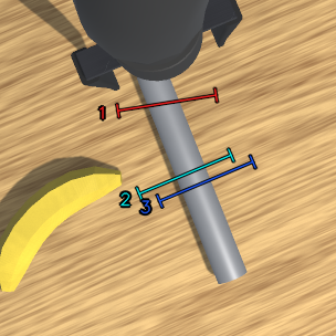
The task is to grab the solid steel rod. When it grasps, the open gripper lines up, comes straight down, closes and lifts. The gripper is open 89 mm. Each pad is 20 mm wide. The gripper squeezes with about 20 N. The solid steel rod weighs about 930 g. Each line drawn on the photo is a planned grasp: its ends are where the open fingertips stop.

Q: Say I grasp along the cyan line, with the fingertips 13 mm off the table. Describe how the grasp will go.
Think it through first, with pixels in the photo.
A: Open fingertips: [139, 193] and [231, 155]
Way in: clear.
The fingers overlap it by 15 mm from their tips.
Width at the pads: 27 mm
Once gripped, the pads press on it head-on.
Weight: about 930 g
Center of mass: [191, 174], 3 mm horizontally from the middle of where it's gripped
The pads can hold that.
Answer: It's held firmly, and lifts cleanly.
